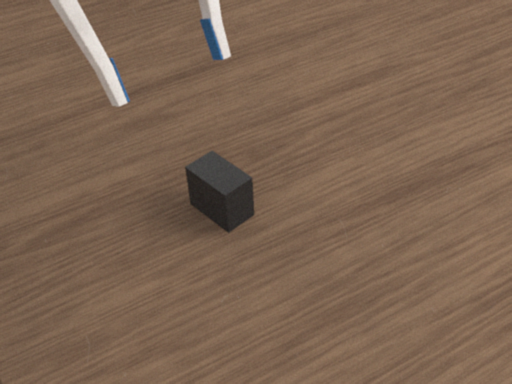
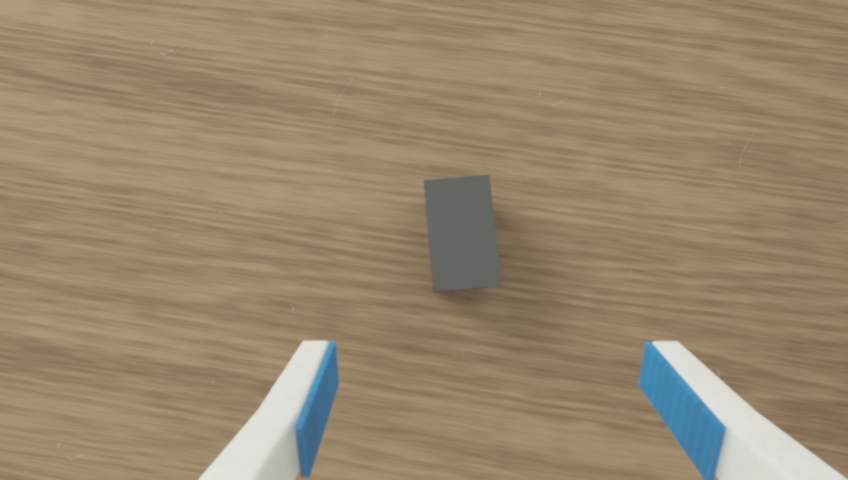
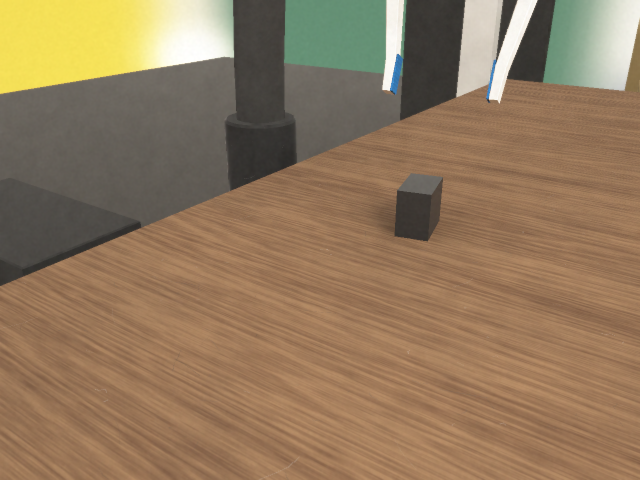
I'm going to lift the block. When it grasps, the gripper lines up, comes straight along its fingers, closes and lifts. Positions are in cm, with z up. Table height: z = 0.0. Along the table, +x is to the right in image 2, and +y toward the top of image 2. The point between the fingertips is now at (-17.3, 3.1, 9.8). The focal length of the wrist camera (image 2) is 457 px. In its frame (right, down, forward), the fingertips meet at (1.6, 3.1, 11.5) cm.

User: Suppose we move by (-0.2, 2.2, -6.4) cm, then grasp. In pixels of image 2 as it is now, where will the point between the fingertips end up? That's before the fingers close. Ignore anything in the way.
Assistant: (463, 282)

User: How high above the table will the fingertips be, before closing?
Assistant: 3.4 cm

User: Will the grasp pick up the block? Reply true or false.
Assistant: true

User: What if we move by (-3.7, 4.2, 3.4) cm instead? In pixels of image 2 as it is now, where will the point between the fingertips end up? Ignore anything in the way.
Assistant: (314, 165)

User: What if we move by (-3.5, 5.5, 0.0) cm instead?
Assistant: (354, 151)

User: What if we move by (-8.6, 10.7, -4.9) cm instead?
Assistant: (247, 62)
